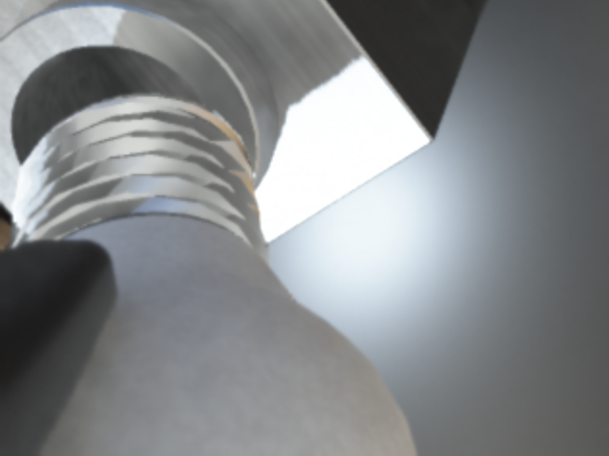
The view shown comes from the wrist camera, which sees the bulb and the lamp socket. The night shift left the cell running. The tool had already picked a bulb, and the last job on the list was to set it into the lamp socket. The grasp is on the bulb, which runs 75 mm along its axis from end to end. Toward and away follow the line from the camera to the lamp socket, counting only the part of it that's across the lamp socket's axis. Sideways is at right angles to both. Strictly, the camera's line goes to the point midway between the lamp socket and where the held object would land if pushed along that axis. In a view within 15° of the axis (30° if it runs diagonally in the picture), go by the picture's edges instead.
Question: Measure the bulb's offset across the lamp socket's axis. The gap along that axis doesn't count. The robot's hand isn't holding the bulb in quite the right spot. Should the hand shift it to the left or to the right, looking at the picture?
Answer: It should shift it to the left.
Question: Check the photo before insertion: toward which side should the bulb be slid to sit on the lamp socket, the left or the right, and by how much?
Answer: The left, 5.9 mm
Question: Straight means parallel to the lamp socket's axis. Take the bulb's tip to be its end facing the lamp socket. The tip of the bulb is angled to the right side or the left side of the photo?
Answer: It is angled to the left side.
